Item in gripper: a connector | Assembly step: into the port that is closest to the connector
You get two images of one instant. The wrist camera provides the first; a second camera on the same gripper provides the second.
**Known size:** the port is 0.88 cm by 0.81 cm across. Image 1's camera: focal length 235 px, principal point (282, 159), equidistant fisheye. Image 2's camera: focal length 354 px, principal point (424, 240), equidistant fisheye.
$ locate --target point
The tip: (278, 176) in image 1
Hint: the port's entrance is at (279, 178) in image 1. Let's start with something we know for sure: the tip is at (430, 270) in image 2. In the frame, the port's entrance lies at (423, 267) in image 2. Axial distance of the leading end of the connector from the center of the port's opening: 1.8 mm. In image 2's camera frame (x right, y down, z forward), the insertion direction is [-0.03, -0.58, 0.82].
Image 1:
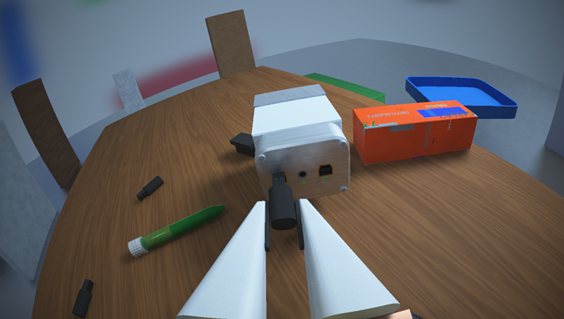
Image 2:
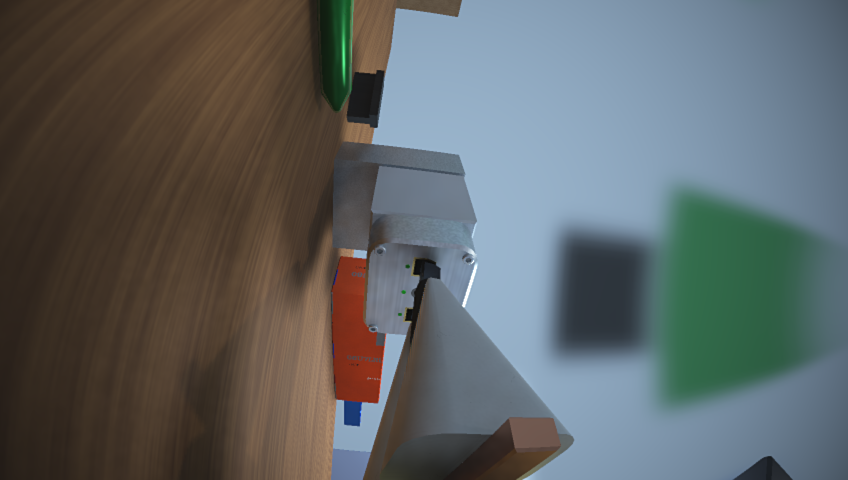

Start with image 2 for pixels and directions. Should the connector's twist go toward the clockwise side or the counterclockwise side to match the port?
counterclockwise

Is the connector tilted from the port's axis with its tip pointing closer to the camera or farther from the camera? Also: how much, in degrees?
0°

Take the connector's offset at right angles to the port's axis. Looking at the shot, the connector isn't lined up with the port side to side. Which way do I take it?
Left

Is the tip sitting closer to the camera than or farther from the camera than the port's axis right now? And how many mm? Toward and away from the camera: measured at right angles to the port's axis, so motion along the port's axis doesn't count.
0.3 mm farther

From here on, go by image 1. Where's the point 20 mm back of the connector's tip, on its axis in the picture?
(281, 200)

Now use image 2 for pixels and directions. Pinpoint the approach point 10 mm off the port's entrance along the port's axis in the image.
(424, 283)

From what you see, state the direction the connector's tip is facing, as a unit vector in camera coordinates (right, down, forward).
[0.05, -0.58, 0.81]

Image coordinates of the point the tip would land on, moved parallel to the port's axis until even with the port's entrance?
(430, 267)

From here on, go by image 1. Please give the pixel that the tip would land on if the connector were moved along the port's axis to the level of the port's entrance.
(278, 175)

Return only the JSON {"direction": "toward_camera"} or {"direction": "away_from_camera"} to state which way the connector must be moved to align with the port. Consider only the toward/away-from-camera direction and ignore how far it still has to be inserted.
{"direction": "away_from_camera"}

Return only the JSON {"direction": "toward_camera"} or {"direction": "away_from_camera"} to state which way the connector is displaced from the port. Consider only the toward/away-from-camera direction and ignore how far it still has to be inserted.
{"direction": "toward_camera"}
